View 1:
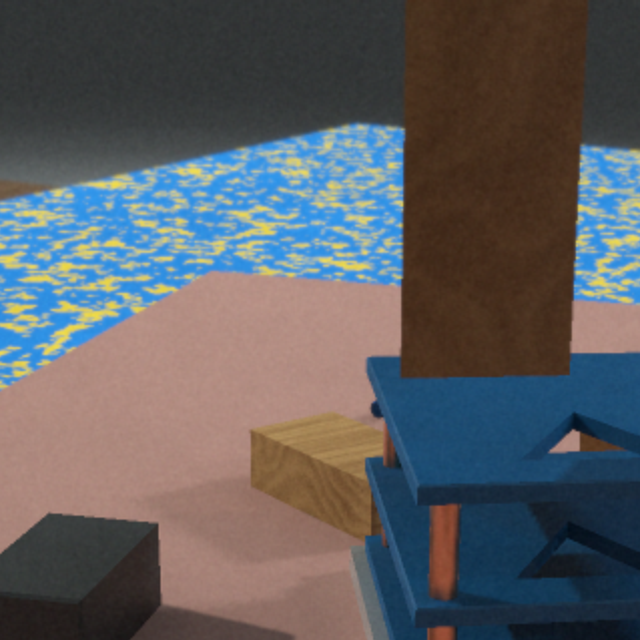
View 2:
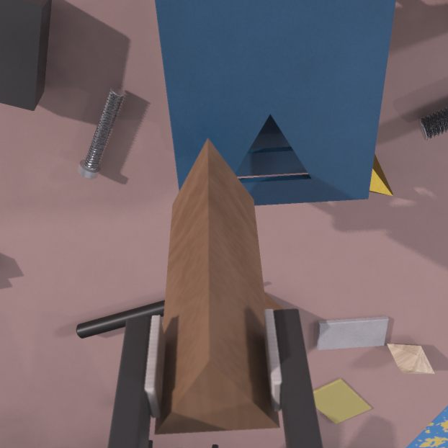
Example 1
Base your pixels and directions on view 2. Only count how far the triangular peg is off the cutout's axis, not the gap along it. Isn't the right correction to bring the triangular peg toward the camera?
No

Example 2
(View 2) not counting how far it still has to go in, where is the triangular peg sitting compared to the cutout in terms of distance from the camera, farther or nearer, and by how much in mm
nearer, 2.2 mm

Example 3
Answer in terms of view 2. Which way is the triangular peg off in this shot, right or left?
It's off to the left.

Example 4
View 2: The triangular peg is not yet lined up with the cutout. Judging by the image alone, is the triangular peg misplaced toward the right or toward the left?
Toward the left
